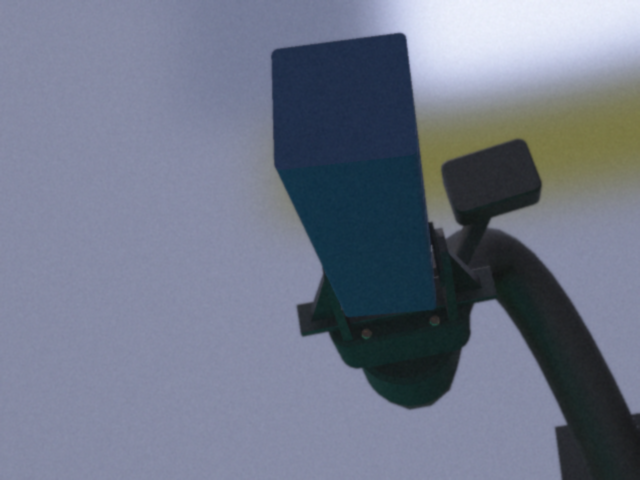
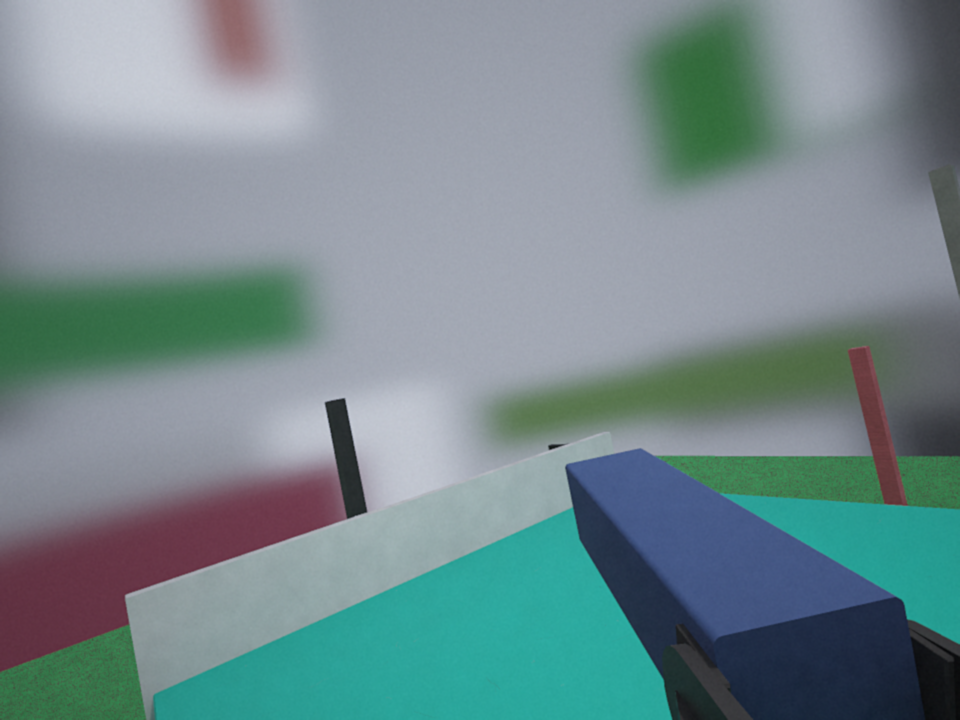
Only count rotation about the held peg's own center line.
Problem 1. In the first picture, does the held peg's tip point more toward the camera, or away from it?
Toward

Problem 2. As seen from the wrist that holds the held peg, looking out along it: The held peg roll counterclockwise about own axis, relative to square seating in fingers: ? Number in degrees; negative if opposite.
6

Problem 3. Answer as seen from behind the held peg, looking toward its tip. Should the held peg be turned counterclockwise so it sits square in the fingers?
No

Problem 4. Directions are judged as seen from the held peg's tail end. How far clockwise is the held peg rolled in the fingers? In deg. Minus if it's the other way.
-6

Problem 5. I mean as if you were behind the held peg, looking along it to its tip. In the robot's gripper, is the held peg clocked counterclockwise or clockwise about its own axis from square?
Counterclockwise
